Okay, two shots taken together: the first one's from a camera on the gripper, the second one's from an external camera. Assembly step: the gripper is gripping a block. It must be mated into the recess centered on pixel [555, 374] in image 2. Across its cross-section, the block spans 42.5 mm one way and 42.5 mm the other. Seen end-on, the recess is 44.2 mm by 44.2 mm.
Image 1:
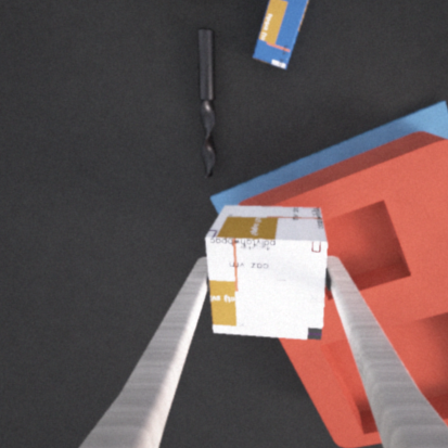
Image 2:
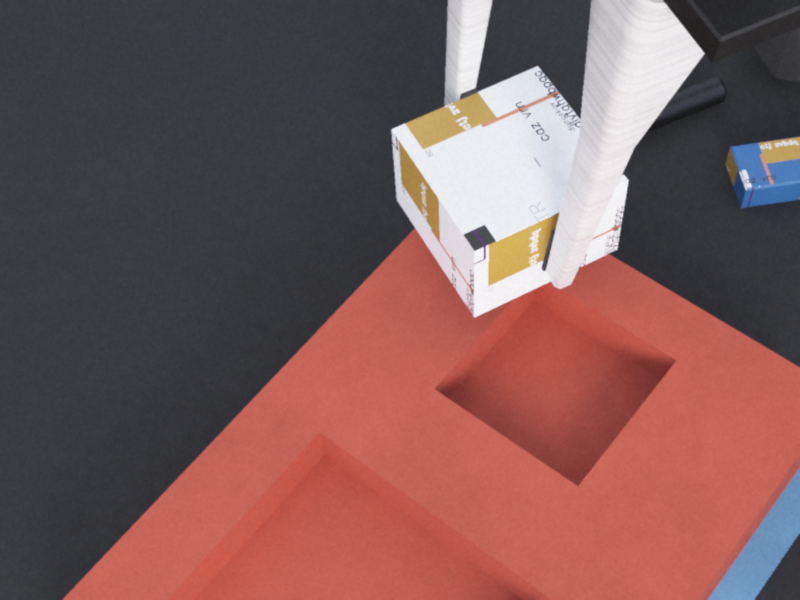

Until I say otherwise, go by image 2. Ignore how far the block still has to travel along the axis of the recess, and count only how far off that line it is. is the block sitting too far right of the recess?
no

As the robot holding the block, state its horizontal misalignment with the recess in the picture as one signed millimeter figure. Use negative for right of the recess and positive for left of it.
+15.9 mm

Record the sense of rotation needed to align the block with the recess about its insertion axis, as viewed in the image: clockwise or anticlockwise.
anticlockwise

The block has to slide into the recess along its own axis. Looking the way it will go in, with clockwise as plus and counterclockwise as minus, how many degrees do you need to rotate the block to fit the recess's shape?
-24°

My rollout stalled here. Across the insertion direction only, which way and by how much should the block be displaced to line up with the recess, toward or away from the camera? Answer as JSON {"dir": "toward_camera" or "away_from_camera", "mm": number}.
{"dir": "toward_camera", "mm": 37.6}

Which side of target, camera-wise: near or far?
Far.
